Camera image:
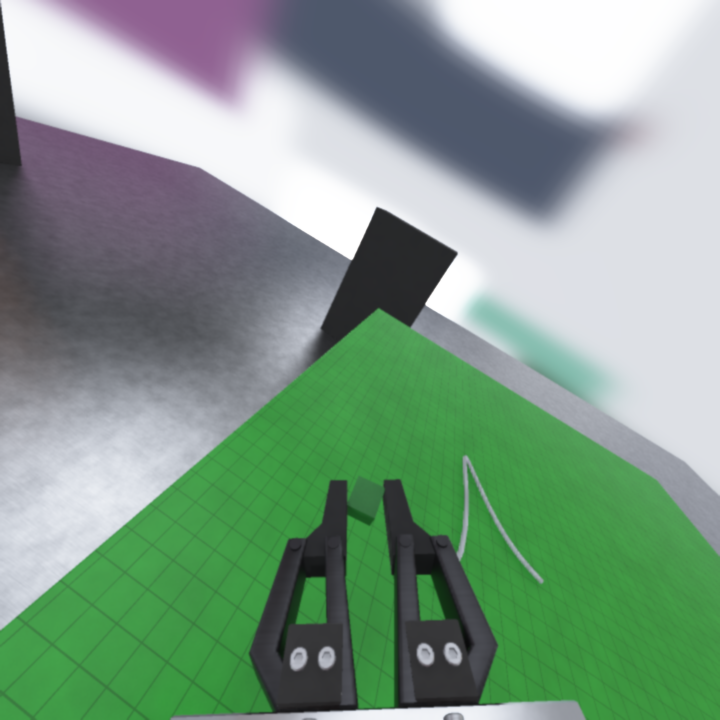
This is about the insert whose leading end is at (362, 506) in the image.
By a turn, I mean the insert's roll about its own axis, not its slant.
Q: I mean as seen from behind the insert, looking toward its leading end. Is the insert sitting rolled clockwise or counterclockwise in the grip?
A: Clockwise
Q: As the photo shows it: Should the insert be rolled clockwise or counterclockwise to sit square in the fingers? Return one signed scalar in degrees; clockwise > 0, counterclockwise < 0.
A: -24.0
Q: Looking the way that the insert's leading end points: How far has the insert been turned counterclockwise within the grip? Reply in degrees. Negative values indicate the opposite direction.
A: -24.0
